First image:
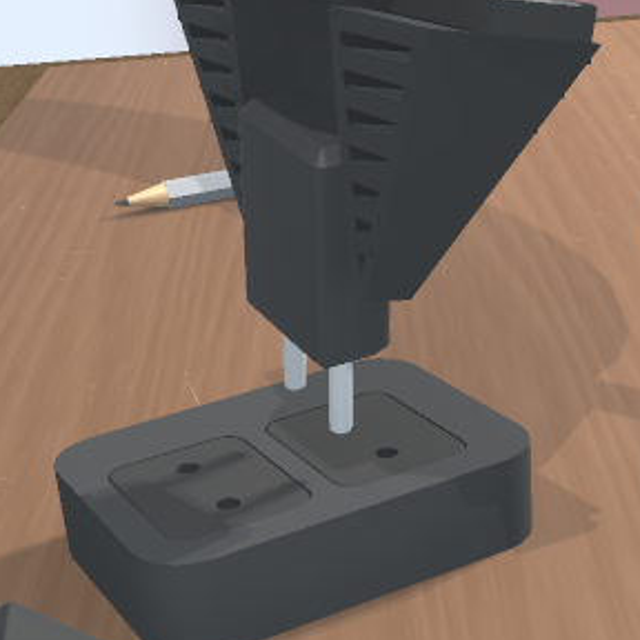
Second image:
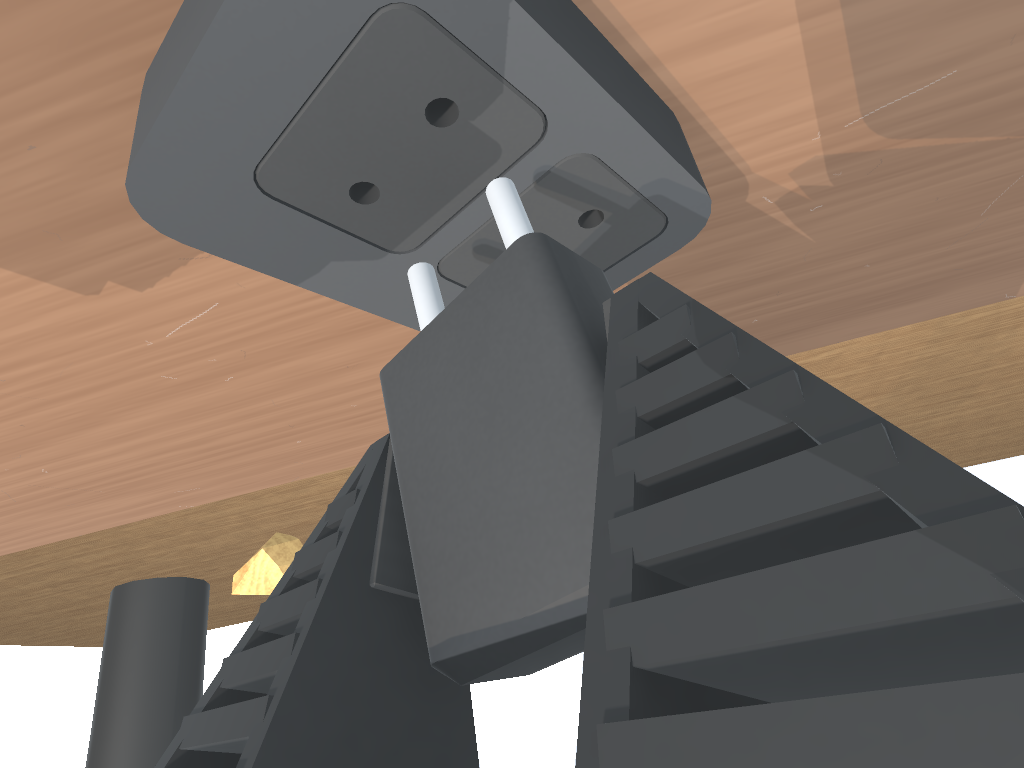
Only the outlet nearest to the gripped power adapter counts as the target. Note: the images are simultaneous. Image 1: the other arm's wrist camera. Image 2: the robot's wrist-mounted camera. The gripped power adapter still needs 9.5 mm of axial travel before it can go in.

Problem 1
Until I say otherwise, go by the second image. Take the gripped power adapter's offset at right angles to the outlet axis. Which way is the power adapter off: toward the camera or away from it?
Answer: Away from the camera, 7 mm.

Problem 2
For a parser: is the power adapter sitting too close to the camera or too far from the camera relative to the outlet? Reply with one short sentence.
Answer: It is too far from the camera.

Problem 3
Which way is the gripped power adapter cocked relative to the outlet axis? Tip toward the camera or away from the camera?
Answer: away

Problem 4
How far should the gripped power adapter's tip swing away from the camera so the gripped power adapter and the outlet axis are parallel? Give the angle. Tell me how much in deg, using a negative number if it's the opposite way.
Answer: -6

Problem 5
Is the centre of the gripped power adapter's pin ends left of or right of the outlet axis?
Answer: right

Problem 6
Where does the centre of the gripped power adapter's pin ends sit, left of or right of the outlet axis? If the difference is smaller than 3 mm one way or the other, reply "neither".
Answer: right
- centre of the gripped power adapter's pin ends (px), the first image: [317, 407]
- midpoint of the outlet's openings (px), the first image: [363, 436]
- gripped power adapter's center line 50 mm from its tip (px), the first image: [314, 174]
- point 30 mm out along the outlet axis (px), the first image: [352, 300]
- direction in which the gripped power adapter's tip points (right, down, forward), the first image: [0.00, 0.83, 0.55]
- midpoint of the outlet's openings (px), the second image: [401, 155]
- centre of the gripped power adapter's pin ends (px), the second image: [457, 231]
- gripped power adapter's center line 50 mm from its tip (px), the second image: [554, 536]
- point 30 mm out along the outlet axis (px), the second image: [418, 322]
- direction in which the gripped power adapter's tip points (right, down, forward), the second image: [-0.26, -0.81, 0.53]
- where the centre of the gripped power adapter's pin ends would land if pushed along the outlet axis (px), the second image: [450, 185]
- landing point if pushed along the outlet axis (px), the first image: [321, 449]
